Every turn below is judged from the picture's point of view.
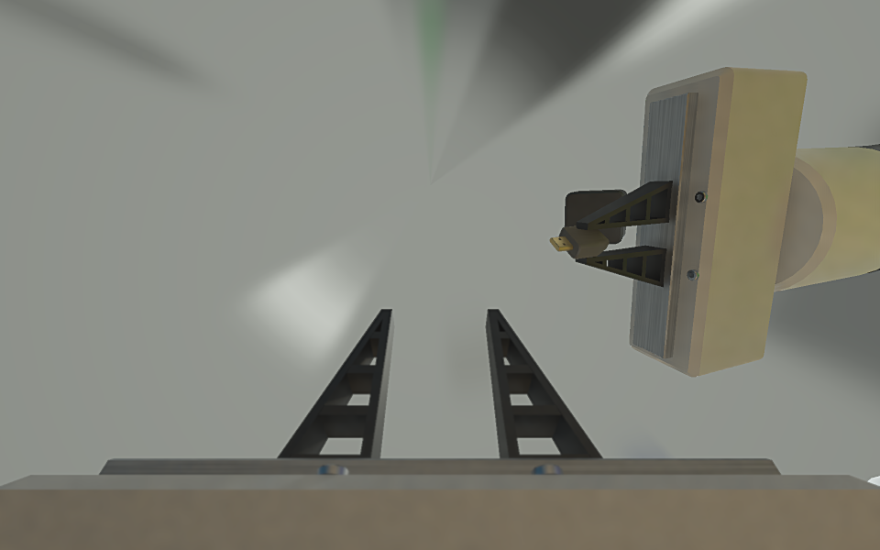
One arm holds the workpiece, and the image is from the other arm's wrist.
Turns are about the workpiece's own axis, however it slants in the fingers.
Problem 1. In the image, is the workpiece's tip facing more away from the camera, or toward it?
toward

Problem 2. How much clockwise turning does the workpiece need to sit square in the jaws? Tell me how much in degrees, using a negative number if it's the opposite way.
-30

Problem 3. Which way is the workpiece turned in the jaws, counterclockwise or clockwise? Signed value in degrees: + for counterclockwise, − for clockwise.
-30
